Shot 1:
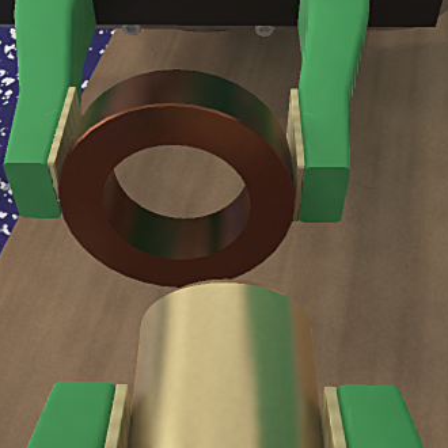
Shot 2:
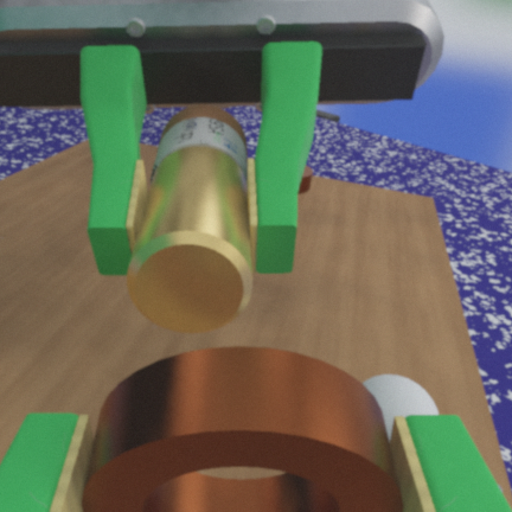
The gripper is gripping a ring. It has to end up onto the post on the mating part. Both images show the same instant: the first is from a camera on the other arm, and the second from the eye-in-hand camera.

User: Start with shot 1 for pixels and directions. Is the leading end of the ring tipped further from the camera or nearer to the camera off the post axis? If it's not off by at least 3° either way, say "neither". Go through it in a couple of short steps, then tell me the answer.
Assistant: Leading end at [176, 205]
10 mm back along its center line: [180, 169]
If it were straight, that would be at [179, 162]
The difference has a component of 6.3 px further from the camera
At about 3.92 px/mm, that's 6.3 / 3.92 = 1.6 mm
Its back end leans asin(1.6 / 10) = 9° that way, so its leading end points nearer to the camera
So: Nearer
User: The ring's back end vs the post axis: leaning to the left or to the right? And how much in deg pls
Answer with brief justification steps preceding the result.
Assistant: Leading end at [176, 205]
10 mm back along its center line: [180, 169]
If it were straight, that would be at [179, 162]
The difference has a component of 1.2 px to the right
At about 5.63 px/mm, that's 1.2 / 5.63 = 0.2 mm
Its back end leans asin(0.2 / 10) = 1° that way, so its leading end points to the left
So: 1° right
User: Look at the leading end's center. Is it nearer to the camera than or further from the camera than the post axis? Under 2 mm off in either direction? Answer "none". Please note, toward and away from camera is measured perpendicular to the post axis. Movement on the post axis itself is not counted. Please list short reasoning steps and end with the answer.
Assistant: Shot 1: leading end at [176, 205], post at [226, 320]
Shot 2: leading end at [240, 435], post at [189, 290]
Let g be the gap along the axis, d the offset away from shot 1's camera, and s the offset to the right in shot 1
s ≈ -8.0 mm
In shot 1 it looks 18.3 mm out along the axis: 0.86 g - 0.52 d - 0.03 s = 18.3
In shot 2 it looks 19.2 mm out along the axis: 0.6 g + 0.79 d + 0.15 s = 19.2
Solving: g = 25.1 mm, d = 6.8 mm
So: Further
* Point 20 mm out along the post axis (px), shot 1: [226, 204]
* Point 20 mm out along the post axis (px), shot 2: [180, 375]
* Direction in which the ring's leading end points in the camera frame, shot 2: [0.02, -0.62, 0.78]
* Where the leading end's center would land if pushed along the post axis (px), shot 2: [237, 318]
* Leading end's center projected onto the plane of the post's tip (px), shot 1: [165, 344]
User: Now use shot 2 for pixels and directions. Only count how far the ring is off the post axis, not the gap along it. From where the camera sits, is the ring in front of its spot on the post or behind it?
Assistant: behind
